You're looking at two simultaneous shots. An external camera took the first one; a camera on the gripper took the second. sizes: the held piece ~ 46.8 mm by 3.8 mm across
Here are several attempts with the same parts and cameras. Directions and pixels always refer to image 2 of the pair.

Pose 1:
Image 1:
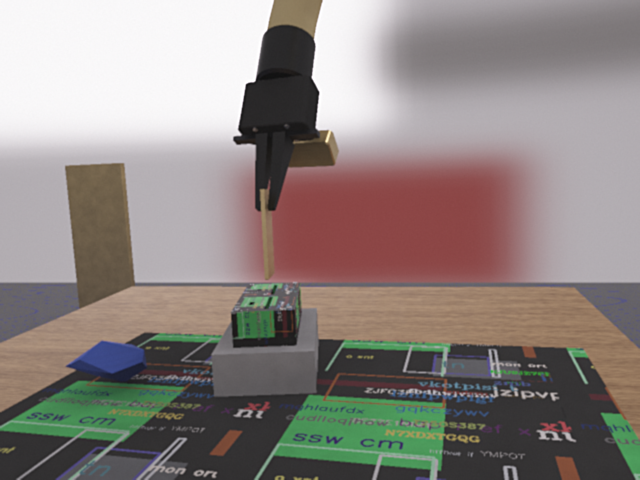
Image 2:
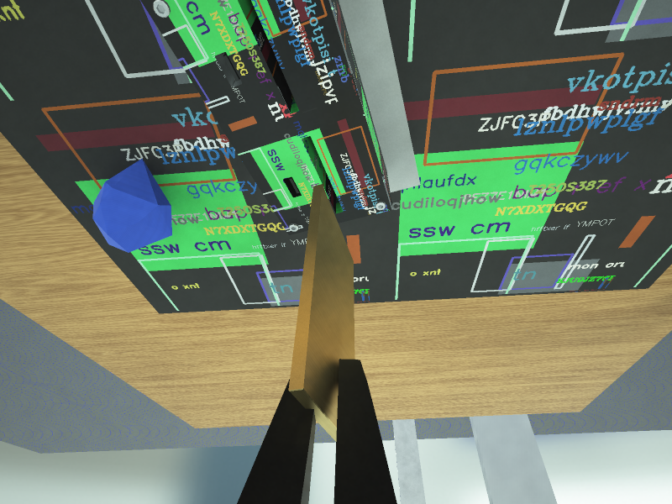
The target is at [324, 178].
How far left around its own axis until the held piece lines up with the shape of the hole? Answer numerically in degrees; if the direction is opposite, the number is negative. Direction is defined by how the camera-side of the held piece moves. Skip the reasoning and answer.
+1.3
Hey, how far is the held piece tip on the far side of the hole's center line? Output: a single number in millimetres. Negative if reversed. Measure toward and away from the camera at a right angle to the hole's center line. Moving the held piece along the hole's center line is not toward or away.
+5.5
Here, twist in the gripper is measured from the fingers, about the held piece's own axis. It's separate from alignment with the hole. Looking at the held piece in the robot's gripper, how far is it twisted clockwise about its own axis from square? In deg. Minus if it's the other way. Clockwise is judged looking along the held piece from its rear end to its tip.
-16.8
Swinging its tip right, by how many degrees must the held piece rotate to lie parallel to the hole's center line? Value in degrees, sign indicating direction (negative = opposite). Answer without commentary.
-1.5

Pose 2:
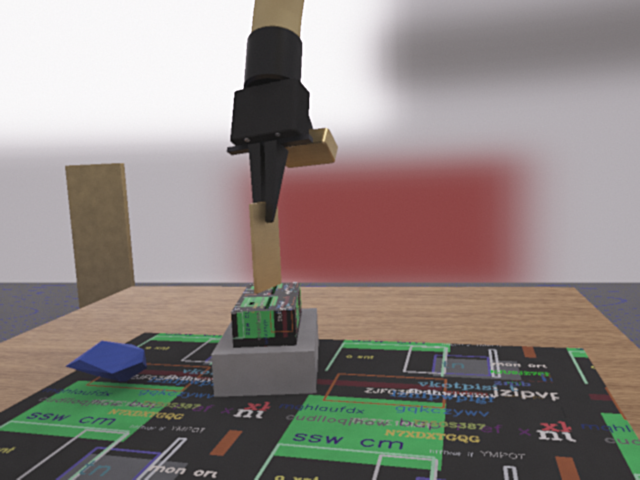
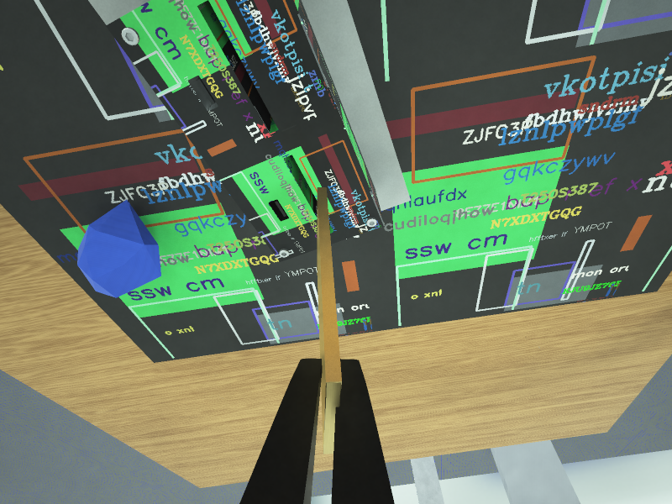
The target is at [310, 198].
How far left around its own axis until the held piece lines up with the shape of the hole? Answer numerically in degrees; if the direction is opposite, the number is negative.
+24.2
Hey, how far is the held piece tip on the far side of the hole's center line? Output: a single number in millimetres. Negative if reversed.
+6.9
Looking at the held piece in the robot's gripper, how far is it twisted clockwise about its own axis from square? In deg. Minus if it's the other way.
+2.7
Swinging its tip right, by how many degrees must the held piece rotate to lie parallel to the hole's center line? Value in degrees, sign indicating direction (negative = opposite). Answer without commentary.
0.0

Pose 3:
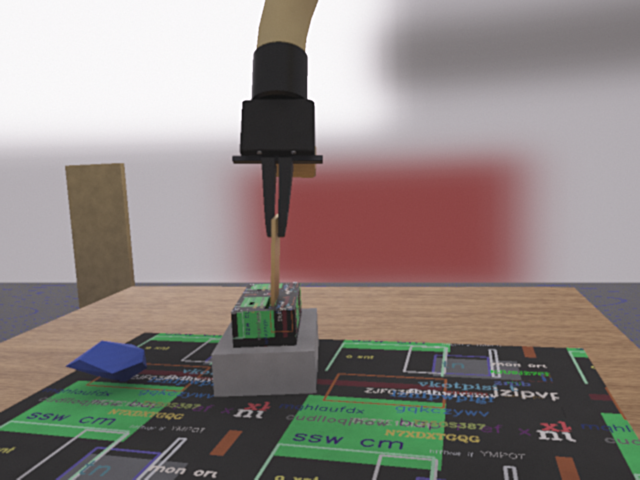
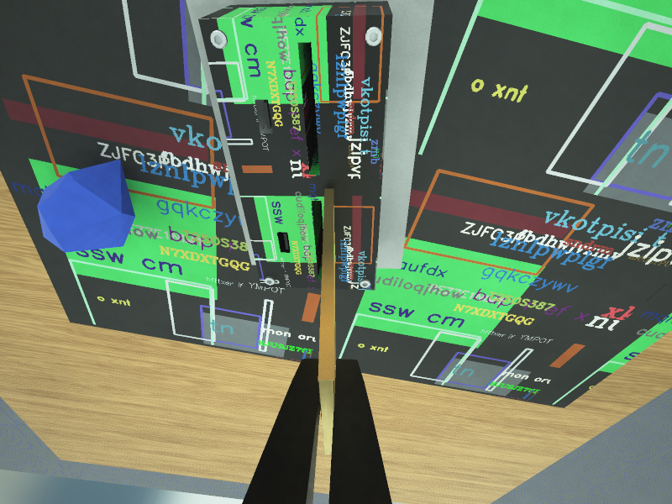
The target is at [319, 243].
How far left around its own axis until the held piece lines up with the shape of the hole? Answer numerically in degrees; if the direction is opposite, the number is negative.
+1.1
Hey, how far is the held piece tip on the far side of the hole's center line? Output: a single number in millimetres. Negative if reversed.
-7.7
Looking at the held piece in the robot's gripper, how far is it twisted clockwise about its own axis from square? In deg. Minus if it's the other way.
+0.1
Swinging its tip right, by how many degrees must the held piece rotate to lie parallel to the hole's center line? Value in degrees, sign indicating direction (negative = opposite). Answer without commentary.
+4.2

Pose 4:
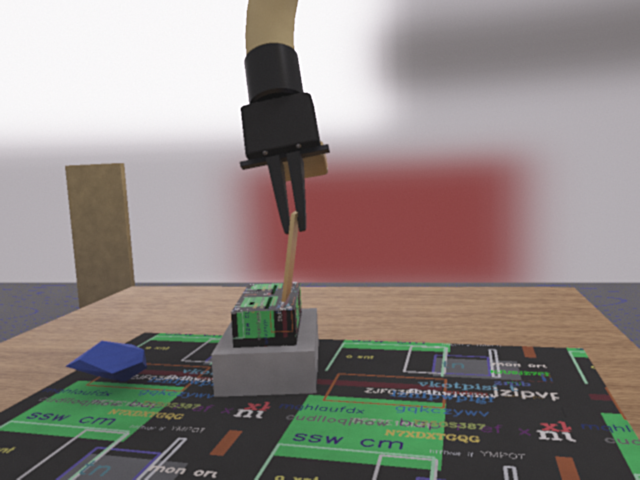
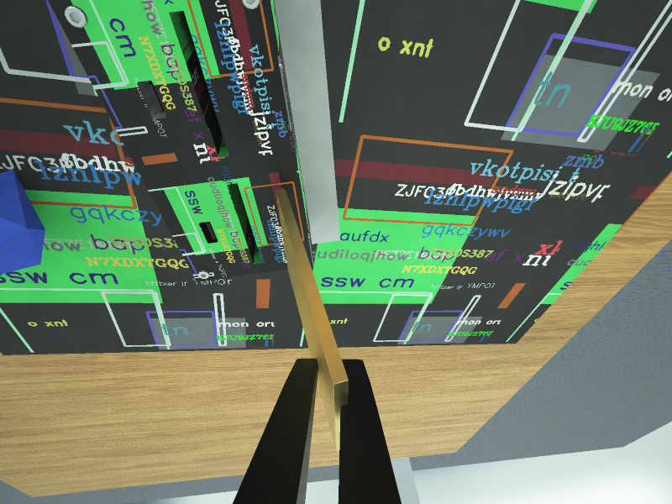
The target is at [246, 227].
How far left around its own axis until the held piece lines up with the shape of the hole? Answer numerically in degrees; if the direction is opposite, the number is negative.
+3.3
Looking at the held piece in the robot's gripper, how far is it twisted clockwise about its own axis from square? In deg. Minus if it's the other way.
-0.2
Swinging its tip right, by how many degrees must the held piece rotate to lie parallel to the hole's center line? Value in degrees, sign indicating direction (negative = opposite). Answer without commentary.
+8.9

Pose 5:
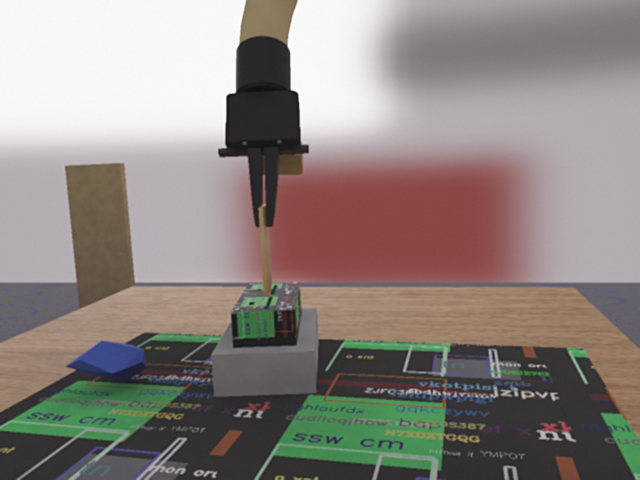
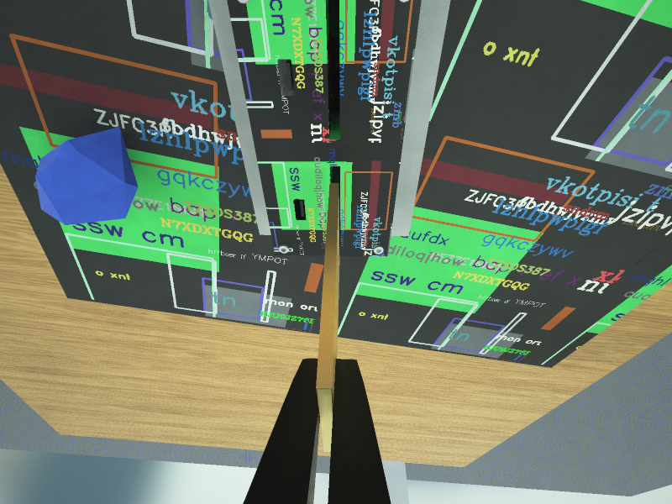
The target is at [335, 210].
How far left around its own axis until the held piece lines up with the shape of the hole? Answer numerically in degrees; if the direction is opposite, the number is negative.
0.0
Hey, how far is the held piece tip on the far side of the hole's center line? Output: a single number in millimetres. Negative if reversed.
0.0
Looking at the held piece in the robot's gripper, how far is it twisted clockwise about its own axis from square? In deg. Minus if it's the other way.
0.0
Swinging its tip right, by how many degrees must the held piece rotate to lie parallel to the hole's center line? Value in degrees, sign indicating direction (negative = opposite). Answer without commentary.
0.0
